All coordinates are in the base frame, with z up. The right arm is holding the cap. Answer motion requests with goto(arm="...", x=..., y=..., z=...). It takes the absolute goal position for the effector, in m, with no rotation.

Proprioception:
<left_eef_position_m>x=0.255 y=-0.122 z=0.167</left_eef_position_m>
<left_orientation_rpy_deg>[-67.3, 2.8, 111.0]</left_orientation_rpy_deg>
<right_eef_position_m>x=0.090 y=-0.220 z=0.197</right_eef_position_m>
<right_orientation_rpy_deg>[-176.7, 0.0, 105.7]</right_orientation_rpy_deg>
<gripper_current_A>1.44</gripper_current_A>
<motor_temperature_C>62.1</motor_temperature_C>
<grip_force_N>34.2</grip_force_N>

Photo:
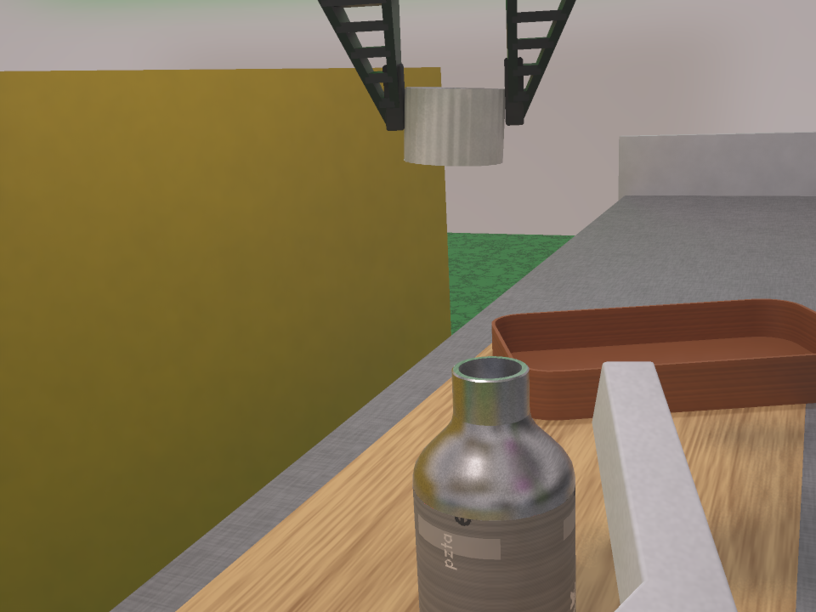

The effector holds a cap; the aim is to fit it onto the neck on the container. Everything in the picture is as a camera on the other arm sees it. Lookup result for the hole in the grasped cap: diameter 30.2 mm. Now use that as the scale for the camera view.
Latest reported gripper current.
1.44 A
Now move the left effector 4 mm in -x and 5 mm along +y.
goto(arm="left", x=0.251, y=-0.117, z=0.167)
